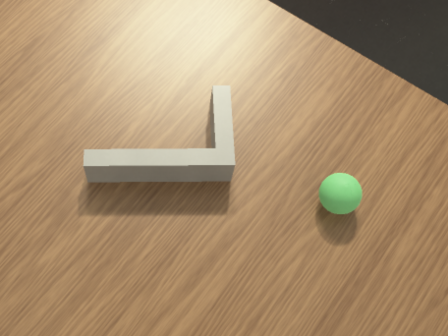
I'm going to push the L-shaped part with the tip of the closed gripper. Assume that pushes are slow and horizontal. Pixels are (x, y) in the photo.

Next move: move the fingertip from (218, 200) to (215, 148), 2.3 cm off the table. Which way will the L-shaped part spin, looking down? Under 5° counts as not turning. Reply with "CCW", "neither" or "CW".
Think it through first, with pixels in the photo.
In the photo, it goes mostly up.
The center of mass is at (180, 152).
The push's line passes right of the center of mass.
Pushing up, right of the center of mass, turns it counterclockwise.
Answer: CCW
